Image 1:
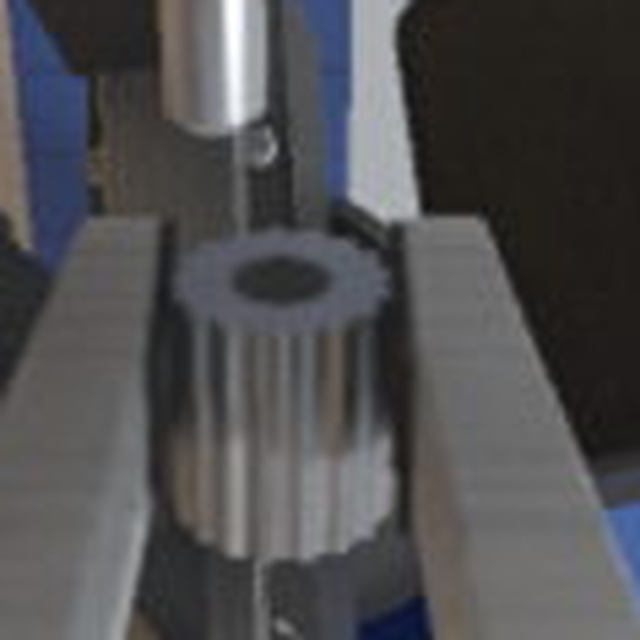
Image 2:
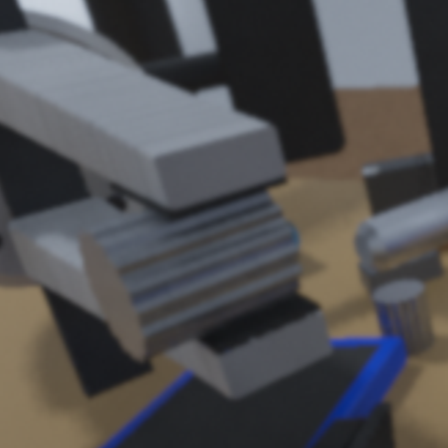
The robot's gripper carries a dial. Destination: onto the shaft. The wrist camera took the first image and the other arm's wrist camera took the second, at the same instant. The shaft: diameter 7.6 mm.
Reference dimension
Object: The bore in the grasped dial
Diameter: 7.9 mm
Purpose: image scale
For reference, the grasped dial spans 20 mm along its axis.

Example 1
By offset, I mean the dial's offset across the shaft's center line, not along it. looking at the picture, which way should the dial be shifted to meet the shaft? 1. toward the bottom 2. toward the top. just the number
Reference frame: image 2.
1
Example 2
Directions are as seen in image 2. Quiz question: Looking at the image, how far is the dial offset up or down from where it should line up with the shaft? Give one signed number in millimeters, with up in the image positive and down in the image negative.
+6.2 mm
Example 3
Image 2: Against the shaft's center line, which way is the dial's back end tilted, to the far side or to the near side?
near side
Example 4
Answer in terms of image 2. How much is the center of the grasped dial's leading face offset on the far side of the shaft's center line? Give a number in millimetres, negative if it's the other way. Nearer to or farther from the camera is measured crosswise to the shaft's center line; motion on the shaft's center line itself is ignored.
2.4
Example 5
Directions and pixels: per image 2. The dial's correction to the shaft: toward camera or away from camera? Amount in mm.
Toward camera, 2.4 mm.
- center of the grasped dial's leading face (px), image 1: (280, 280)
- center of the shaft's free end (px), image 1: (214, 124)
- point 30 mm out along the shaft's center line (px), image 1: (219, 473)
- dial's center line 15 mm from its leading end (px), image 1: (281, 450)
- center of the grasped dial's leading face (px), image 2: (267, 238)
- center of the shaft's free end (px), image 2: (363, 250)
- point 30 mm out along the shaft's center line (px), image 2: (138, 340)
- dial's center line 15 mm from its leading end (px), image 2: (151, 281)
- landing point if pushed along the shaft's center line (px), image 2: (339, 212)
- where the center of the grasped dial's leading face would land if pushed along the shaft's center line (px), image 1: (280, 146)
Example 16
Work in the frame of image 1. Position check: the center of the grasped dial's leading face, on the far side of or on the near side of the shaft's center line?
near side
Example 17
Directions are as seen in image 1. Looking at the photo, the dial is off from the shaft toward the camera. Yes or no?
Yes
